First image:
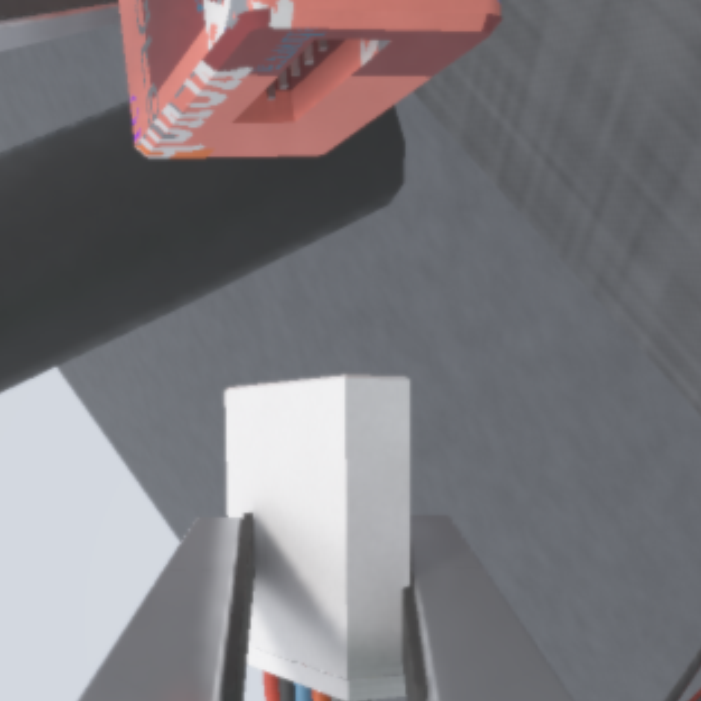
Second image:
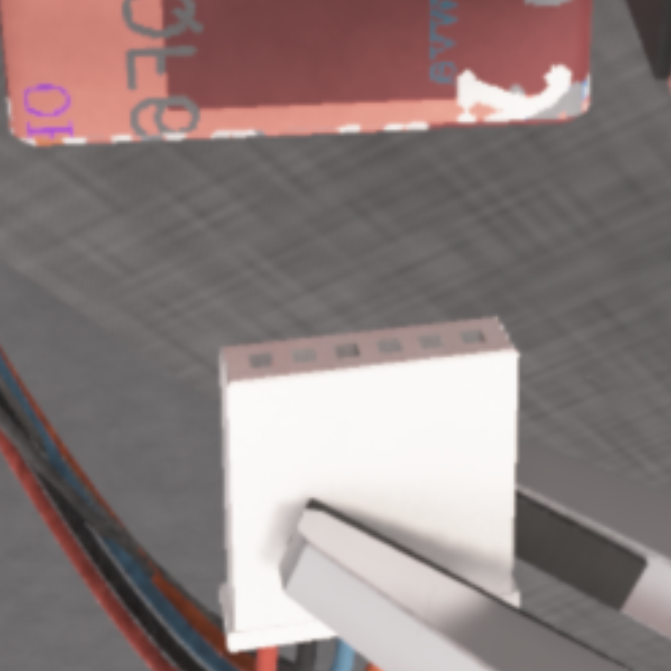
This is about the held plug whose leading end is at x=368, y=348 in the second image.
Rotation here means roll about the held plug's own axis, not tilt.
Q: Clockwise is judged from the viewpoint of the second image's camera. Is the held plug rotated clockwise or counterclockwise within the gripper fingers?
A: Counterclockwise
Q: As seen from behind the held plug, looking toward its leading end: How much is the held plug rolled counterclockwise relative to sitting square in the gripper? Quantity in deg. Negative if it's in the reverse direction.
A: -26
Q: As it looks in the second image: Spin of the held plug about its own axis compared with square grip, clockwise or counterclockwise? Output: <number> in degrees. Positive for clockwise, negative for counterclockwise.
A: -26
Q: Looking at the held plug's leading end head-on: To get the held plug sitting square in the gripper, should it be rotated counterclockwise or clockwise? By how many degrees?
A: 26° clockwise
